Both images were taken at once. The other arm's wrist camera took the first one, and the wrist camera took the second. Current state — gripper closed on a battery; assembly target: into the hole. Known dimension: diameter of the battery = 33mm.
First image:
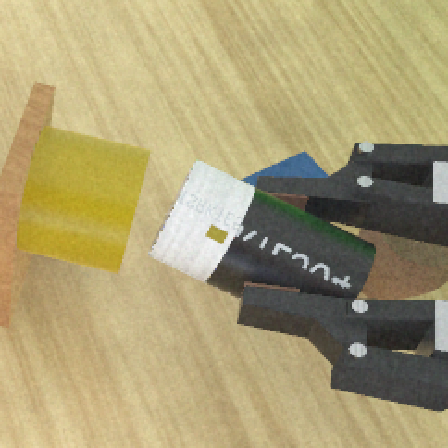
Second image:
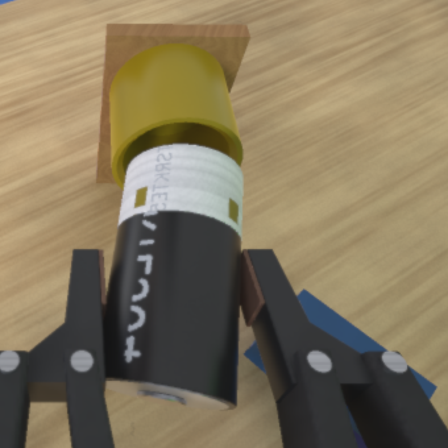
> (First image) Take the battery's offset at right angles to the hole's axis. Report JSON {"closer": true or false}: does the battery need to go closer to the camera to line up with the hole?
{"closer": false}
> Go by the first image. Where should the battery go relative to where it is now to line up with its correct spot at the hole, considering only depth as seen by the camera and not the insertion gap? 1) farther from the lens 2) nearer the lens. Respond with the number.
1
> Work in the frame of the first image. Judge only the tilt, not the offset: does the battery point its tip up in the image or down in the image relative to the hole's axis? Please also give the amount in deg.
12° up
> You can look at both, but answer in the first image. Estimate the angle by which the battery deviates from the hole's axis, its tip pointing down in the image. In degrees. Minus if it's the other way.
-12
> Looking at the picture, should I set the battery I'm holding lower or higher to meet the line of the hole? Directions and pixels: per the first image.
lower
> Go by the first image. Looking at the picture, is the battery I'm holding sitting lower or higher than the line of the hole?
higher
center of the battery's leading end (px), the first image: [170, 207]
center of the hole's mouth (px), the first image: [134, 213]
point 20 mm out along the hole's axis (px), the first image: [194, 227]
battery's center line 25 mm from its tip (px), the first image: [241, 241]
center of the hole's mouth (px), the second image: [175, 165]
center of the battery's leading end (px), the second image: [182, 178]
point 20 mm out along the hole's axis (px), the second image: [182, 217]
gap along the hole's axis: 1.08 cm
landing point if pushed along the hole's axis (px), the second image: [178, 151]
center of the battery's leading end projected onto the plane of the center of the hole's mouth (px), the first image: [138, 200]
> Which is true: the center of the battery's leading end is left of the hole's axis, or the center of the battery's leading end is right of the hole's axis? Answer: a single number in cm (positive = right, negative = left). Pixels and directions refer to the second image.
0.16
